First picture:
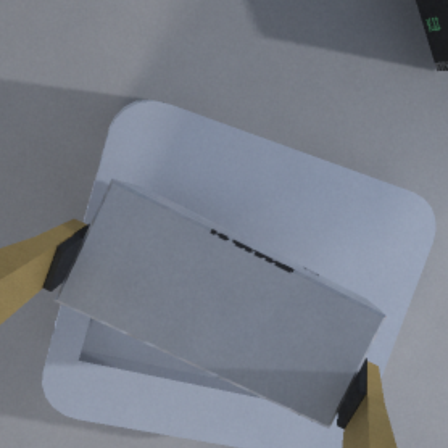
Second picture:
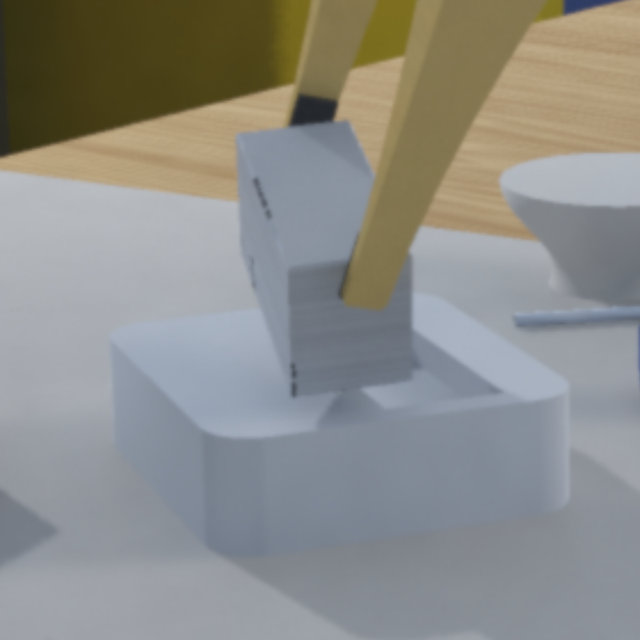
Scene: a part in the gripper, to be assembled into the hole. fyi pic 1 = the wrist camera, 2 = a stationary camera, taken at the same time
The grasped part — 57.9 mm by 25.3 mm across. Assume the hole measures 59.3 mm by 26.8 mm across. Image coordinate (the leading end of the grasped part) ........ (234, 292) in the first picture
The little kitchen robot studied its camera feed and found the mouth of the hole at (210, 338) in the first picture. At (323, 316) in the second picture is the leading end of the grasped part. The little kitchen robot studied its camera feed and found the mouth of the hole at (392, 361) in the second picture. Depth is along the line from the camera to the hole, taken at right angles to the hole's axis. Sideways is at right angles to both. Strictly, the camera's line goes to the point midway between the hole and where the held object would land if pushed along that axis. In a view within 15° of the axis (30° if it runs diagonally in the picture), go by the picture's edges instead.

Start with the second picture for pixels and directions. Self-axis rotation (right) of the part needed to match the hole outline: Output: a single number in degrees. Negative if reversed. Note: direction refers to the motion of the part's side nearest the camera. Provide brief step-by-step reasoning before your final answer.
Across its leading end, its midline runs from (268, 324) to (378, 309)
Matched to the hole, that would run from (270, 328) to (375, 305)
So it's rolled about 9° left
Final answer: +9
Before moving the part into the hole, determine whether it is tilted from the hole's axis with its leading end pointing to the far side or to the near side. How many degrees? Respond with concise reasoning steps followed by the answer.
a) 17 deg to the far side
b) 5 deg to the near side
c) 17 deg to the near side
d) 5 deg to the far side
If it were straight, the part would be seen about 74° from end-on
It's seen about 57° from end-on
Its tail end leans 74 - 57 = 17° to the near side, so its leading end points to the far side
Final answer: a
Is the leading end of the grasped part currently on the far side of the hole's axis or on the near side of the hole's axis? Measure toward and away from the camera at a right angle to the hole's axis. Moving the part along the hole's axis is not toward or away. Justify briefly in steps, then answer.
The second picture: leading end at (323, 316), hole at (392, 361)
The first picture: leading end at (234, 292), hole at (210, 338)
Let g be the gap along the axis, d the offset away from the second picture's camera, and s the offset to the right in the second picture
s ≈ -14.7 mm
In the second picture it looks 9.7 mm out along the axis: 0.95 g + 0.3 d = 9.7
In the first picture it looks -8.1 mm out along the axis: 0.36 g + 0.79 d + 0.5 s = -8.1
Solving: g = 12.3 mm, d = -6.5 mm
Final answer: Near side
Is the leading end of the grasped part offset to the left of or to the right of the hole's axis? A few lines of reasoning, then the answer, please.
Leading end at (323, 316), hole at (392, 361)
Gap along the axis ≈ 12.3 mm
Pushed straight in, it lands at (324, 371)
Its miss has a component of 68.2 px left
Scale that way ≈ 4.63 px/mm
Offset = 68.2 / 4.63 = 14.7 mm
Final answer: Left
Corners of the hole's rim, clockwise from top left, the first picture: (107, 258), (330, 317), (299, 406), (78, 360)
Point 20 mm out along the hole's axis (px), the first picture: (222, 367)
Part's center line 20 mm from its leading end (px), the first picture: (228, 301)
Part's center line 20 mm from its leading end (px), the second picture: (321, 236)
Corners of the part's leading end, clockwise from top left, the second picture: (244, 256), (350, 243), (409, 381), (294, 397)
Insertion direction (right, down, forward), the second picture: [0.02, 0.97, 0.24]
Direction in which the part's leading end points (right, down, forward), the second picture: [0.03, 0.86, 0.50]
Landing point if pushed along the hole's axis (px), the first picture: (226, 278)
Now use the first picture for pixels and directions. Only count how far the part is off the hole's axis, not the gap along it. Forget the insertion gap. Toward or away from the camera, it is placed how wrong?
Too much toward the camera
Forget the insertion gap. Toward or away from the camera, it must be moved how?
Away from the camera
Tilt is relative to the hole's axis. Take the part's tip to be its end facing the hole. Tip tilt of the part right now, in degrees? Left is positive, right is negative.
-7°
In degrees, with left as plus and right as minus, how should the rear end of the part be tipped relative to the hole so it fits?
-7°
